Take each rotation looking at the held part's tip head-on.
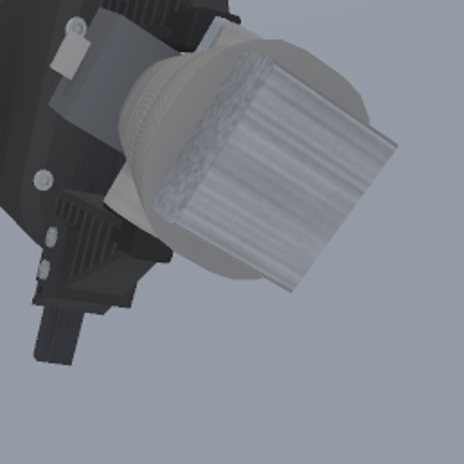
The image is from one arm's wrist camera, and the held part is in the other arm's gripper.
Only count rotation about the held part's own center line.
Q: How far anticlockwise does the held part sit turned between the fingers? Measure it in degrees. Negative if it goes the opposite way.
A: -17
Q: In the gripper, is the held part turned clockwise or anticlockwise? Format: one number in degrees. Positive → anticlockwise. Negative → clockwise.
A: -17
